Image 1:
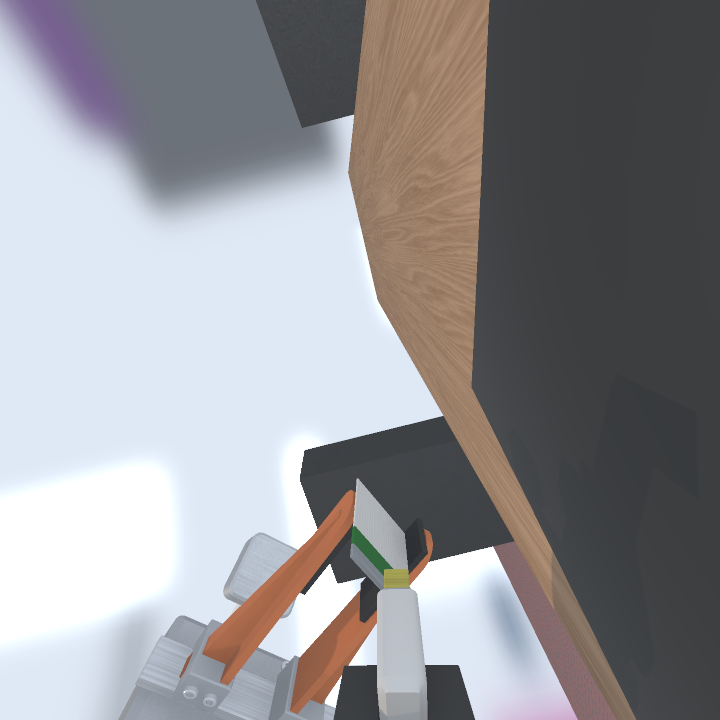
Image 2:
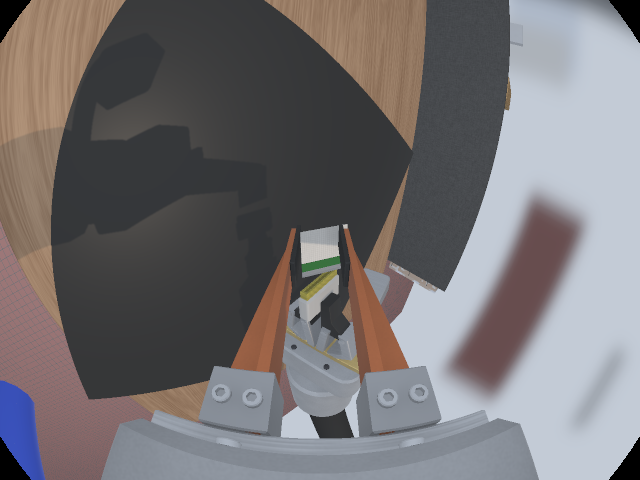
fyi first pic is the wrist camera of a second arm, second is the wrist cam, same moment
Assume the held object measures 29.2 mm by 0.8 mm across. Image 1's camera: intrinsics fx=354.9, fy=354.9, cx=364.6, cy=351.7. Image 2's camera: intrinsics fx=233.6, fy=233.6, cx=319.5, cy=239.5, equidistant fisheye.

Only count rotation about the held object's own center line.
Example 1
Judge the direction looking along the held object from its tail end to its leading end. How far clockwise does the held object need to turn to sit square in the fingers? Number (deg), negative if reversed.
22
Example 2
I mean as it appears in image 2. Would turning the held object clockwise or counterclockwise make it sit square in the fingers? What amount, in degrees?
clockwise, 22 degrees
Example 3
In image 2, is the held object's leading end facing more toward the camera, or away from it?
away
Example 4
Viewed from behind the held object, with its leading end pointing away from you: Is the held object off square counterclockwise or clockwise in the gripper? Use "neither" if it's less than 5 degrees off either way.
counterclockwise
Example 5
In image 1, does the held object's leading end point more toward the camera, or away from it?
toward
